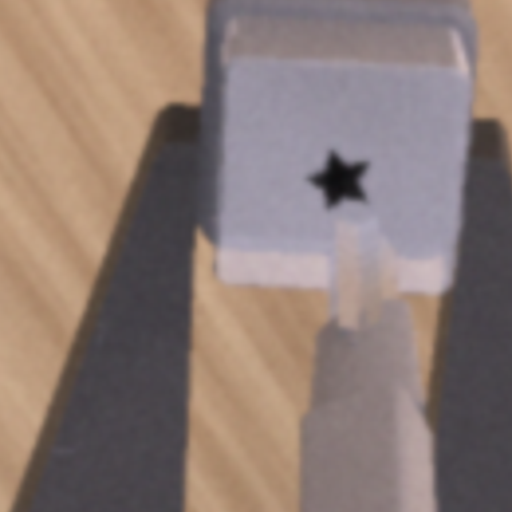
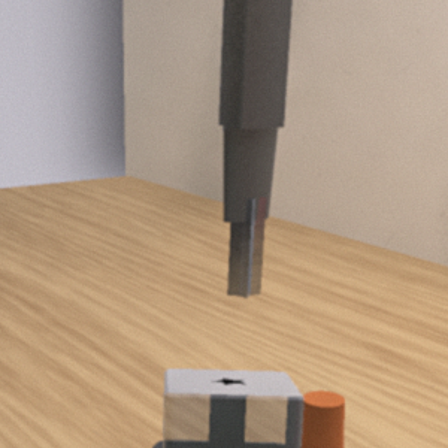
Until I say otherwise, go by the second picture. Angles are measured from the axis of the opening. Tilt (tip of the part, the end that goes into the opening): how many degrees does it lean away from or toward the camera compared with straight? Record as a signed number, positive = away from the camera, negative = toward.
11°
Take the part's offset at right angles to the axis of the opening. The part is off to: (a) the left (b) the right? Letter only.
b
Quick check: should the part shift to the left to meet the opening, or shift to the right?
It should shift to the left.
